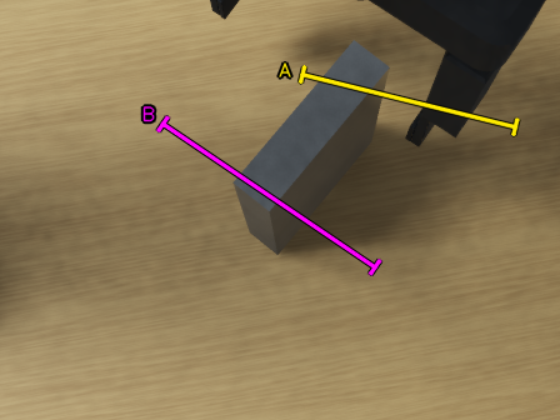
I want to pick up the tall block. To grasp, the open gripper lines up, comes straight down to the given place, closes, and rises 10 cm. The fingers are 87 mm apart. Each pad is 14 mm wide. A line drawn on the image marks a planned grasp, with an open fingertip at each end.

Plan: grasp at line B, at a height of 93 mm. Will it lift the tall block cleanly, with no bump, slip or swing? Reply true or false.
false
